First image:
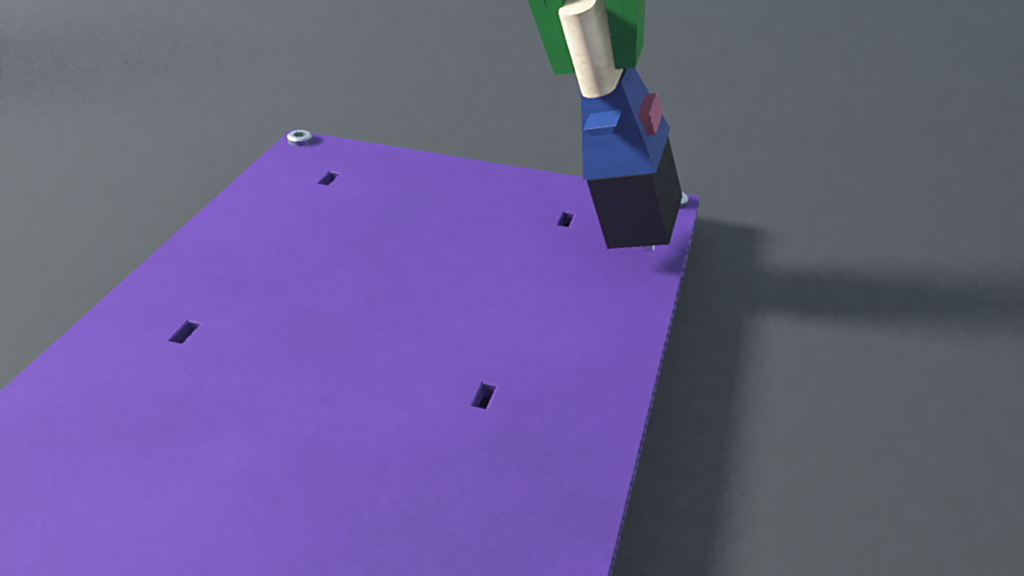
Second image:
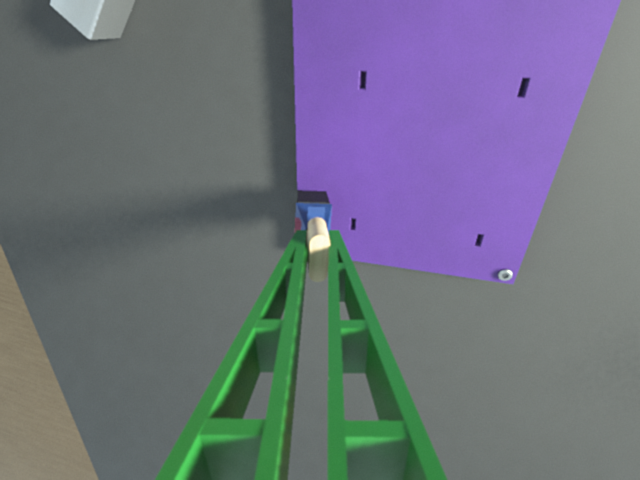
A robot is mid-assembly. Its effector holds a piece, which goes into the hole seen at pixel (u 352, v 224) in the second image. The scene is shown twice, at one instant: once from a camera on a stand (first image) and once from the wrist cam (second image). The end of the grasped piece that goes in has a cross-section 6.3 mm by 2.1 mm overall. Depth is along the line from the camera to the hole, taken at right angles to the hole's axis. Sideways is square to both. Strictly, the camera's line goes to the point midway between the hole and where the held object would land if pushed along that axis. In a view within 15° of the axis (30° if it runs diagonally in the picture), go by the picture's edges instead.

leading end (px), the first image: [651, 243]
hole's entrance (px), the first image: [566, 218]
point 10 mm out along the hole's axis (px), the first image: [569, 181]
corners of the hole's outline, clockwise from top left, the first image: [564, 211], [574, 213], [568, 226], [557, 224]
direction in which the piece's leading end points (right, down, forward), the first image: [0.29, 0.77, 0.57]
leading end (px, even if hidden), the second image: [310, 204]
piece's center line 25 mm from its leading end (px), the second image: [313, 223]
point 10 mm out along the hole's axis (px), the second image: [349, 234]
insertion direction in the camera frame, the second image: [0.24, -0.51, 0.82]
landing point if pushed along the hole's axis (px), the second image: [312, 201]
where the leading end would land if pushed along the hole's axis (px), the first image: [649, 256]
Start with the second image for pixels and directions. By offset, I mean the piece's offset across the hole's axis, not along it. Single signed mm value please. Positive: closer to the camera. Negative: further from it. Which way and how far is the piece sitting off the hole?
1.7
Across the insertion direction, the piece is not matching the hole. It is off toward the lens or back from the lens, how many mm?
Toward the lens, 1.7 mm.
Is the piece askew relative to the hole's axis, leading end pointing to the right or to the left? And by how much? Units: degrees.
14.2 degrees left
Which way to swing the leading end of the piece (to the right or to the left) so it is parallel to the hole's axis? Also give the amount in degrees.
14.2 degrees right
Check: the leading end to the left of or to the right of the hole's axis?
left
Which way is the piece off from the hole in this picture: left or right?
left
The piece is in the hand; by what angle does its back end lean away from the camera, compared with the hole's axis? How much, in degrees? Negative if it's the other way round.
-13.7
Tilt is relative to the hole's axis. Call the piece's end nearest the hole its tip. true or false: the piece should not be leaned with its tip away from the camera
true
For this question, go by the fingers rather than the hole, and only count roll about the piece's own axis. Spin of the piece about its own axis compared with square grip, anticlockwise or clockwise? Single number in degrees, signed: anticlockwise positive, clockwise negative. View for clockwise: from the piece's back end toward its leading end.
-3.9
